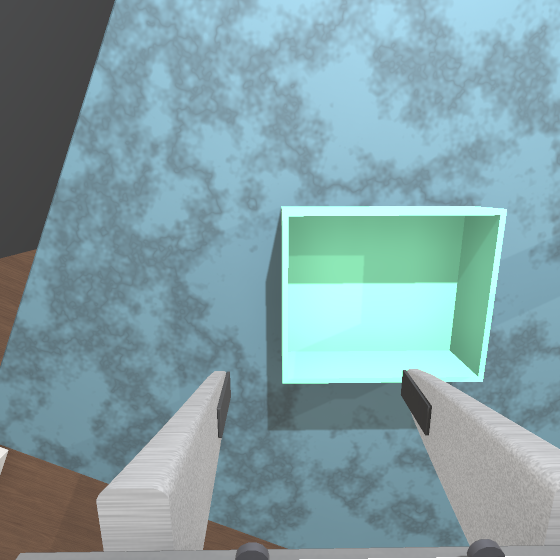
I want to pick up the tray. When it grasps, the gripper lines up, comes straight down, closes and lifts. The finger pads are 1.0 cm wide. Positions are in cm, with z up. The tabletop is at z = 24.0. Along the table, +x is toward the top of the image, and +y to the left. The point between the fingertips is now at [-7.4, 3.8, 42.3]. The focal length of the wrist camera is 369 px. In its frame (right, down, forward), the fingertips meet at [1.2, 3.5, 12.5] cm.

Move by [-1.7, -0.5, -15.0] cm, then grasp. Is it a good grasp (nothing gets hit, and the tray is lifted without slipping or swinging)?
Yes

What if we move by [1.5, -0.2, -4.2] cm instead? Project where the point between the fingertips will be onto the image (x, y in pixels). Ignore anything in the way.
[311, 303]

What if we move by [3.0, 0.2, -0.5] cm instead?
[310, 292]

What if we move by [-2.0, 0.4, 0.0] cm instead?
[303, 434]

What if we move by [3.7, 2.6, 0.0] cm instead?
[236, 277]

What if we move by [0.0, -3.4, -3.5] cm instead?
[386, 341]

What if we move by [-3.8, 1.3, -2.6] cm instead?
[278, 431]

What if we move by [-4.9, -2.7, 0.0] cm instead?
[385, 502]

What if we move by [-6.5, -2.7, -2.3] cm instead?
[369, 490]
